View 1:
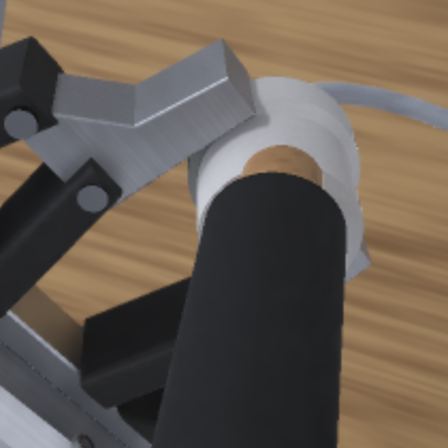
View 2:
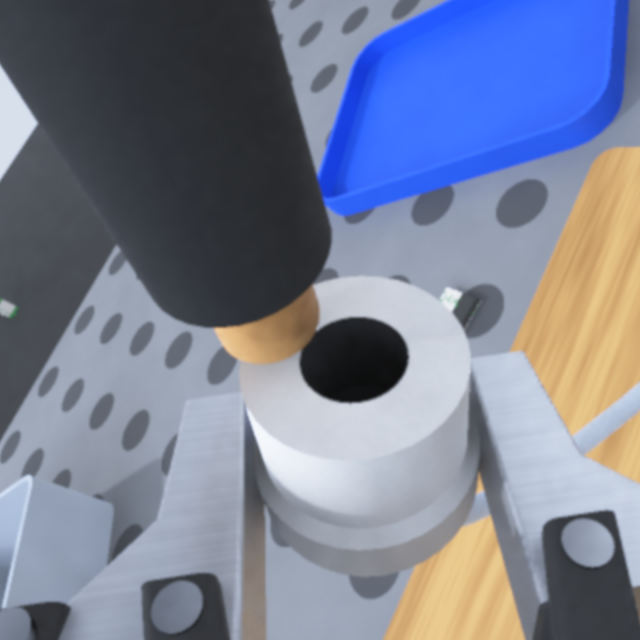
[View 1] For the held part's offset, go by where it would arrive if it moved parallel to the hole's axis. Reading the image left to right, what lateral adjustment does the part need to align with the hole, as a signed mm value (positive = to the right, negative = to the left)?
-1.2 mm
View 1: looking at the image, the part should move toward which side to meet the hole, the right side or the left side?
the left side
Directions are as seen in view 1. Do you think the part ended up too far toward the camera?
Yes
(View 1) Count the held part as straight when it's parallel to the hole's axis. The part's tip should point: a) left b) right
a
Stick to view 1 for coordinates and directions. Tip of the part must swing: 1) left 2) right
1
